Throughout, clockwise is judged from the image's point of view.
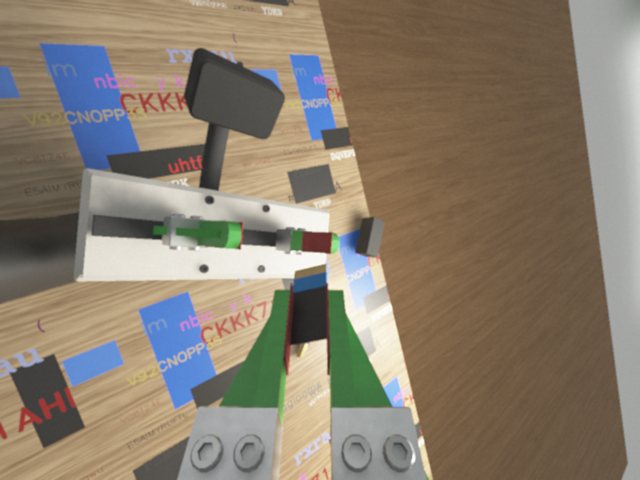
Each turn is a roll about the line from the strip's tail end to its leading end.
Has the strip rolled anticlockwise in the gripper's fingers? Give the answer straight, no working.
Yes
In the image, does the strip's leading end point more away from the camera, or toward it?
Away
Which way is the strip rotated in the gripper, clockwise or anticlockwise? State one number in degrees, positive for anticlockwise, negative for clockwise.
+19
